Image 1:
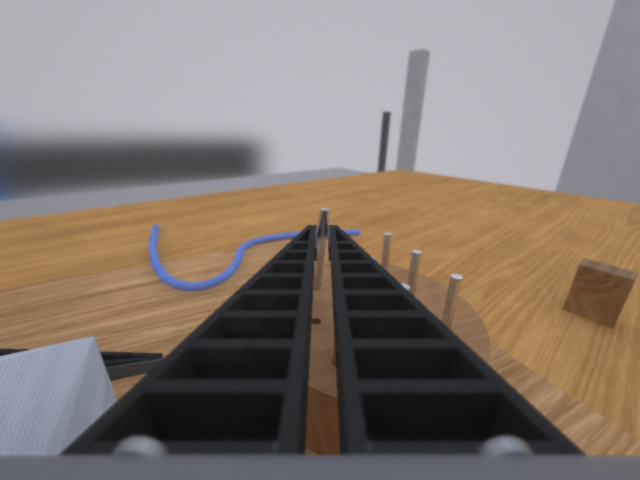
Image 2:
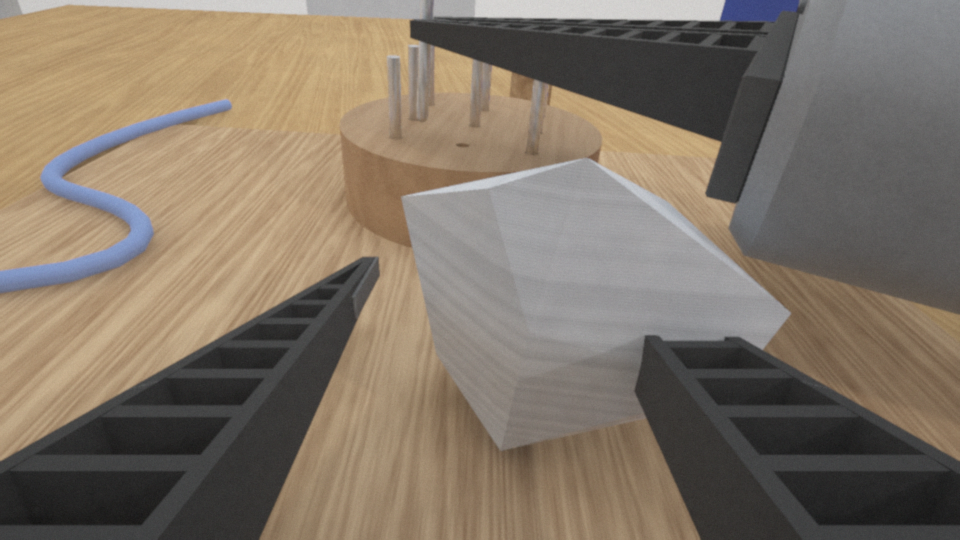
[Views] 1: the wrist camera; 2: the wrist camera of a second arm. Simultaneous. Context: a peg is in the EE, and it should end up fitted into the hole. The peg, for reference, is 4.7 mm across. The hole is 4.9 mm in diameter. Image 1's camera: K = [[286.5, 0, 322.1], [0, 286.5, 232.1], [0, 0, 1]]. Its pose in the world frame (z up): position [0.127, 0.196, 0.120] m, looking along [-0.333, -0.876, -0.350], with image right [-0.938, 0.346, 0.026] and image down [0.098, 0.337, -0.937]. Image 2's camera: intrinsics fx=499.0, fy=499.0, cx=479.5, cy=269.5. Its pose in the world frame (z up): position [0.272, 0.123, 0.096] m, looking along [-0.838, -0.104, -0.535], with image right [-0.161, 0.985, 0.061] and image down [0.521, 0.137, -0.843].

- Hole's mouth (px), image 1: (316,321)
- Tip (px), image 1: (316,290)
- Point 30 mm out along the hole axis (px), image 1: (317,264)
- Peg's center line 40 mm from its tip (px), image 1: (323,218)
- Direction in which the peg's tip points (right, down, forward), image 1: [-0.10, 0.93, 0.35]
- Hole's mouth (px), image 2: (462,145)
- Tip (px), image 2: (421,122)
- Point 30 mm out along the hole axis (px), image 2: (466,61)
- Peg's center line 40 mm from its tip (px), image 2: (427,6)
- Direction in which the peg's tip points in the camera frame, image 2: [-0.10, 0.87, 0.48]
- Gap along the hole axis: 5.2 mm
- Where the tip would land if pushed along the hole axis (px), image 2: (421,135)
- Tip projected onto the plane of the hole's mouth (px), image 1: (316,298)
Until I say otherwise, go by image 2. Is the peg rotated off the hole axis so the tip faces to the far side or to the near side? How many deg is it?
Near side, 3 degrees
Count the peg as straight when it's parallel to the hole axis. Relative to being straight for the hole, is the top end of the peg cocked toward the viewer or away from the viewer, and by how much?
Away from the viewer, 3°
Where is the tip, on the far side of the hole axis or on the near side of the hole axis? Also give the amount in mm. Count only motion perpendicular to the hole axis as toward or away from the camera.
Far side, 9.8 mm
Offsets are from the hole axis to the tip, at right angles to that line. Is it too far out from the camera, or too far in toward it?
Too far out from the camera, 9.8 mm.
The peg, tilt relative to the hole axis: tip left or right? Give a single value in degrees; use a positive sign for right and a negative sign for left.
-3
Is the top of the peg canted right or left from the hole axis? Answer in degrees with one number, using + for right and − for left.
+3
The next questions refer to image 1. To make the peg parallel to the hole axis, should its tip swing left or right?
Right
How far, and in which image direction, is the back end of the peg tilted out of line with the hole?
4° to the right
